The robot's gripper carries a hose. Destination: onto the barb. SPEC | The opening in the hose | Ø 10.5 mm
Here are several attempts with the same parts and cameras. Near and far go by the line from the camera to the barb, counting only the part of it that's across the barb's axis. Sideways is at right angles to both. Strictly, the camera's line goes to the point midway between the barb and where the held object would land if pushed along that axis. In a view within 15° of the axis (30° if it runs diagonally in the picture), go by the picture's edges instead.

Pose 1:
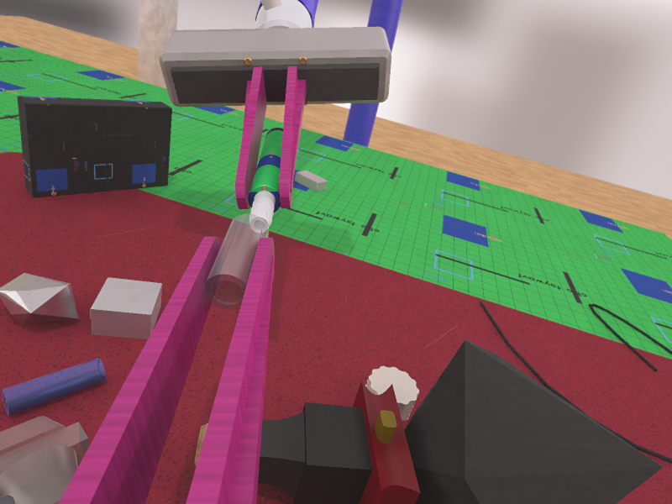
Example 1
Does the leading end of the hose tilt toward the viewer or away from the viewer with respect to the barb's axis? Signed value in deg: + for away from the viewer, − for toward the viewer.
-2
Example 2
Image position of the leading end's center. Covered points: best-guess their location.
(249, 230)
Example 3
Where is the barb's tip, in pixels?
(259, 225)
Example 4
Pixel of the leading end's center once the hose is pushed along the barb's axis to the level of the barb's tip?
(252, 218)

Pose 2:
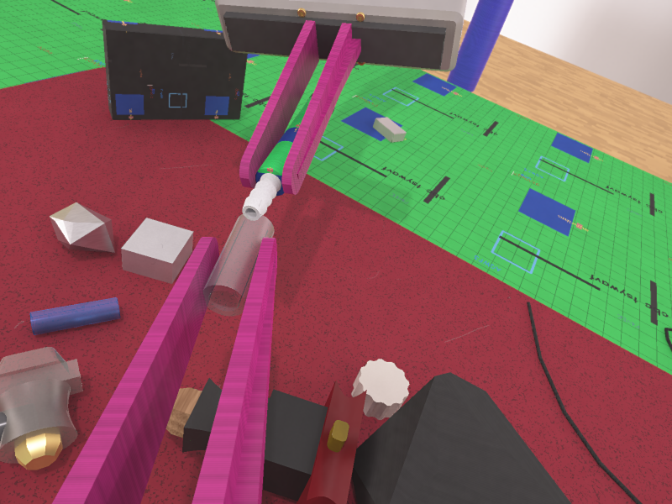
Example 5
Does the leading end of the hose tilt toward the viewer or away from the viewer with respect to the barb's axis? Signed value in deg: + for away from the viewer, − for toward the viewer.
4
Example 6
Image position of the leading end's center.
(255, 227)
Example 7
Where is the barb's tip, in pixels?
(251, 213)
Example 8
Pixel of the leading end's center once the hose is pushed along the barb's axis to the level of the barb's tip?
(262, 215)
